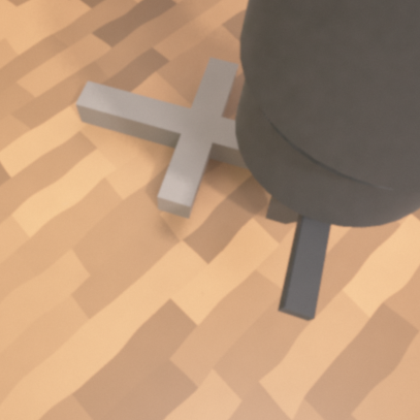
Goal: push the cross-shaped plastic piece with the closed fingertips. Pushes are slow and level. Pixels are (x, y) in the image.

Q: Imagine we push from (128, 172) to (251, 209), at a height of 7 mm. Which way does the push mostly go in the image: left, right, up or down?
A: right

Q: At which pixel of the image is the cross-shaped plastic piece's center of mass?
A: (200, 133)

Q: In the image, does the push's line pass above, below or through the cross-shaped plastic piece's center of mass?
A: Below it

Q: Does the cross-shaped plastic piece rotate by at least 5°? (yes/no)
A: yes
